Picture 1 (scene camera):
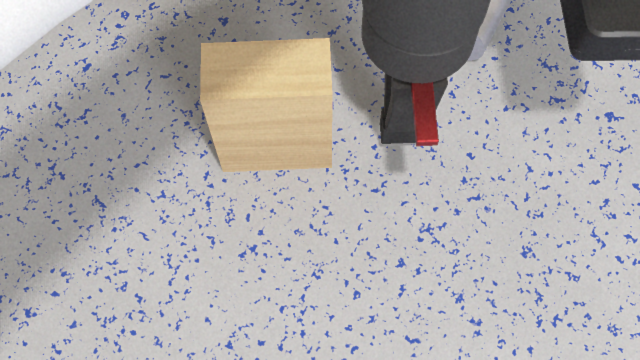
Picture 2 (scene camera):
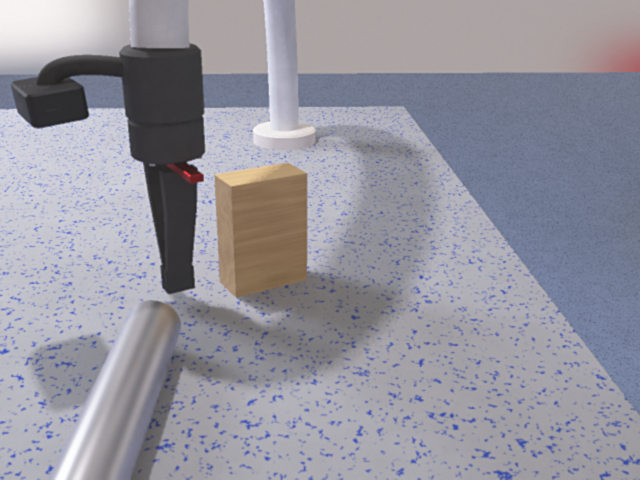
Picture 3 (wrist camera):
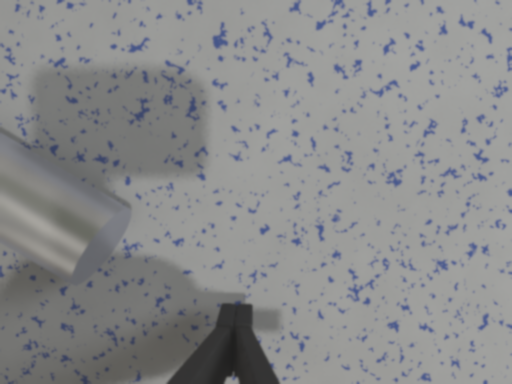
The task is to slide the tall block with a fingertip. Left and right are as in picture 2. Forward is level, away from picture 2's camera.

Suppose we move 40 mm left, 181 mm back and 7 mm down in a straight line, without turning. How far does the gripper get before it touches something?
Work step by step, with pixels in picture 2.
Path of the gripper's tip: (178, 287) to (58, 434)
Height above the table: 12 mm to 6 mm
After 61 mm, a finger hits the solid steel rod at (134, 305).
Answer: About 61 mm
